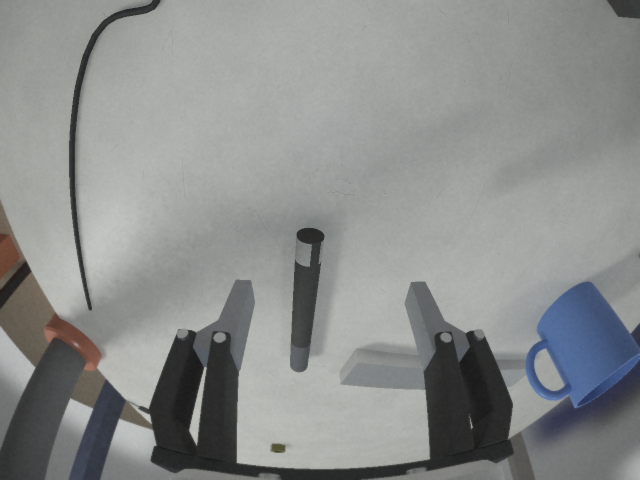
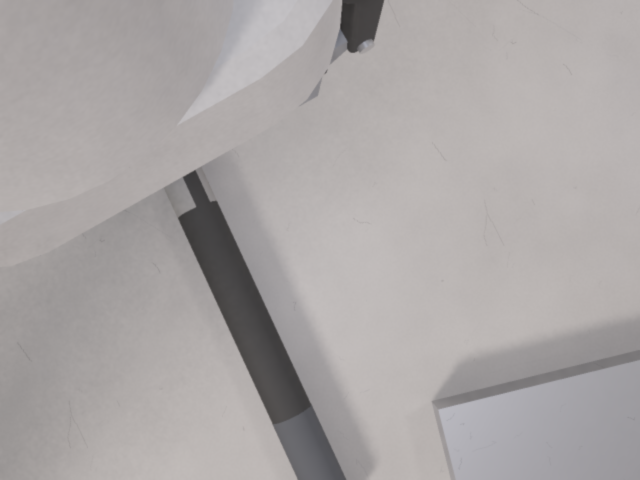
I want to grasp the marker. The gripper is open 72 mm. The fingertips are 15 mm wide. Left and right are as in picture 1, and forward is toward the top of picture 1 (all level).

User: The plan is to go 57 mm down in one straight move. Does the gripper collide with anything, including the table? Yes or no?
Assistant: Yes
